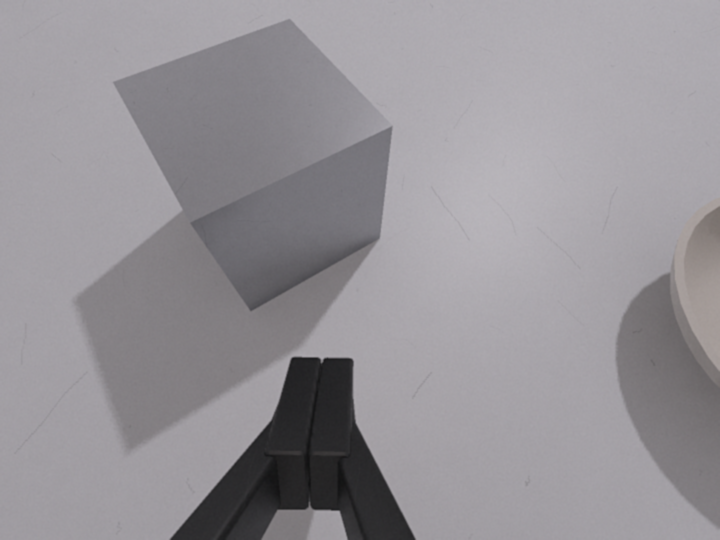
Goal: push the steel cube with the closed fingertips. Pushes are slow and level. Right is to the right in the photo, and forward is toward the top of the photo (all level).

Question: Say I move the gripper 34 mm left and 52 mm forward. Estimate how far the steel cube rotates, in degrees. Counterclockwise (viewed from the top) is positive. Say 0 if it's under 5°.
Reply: -27
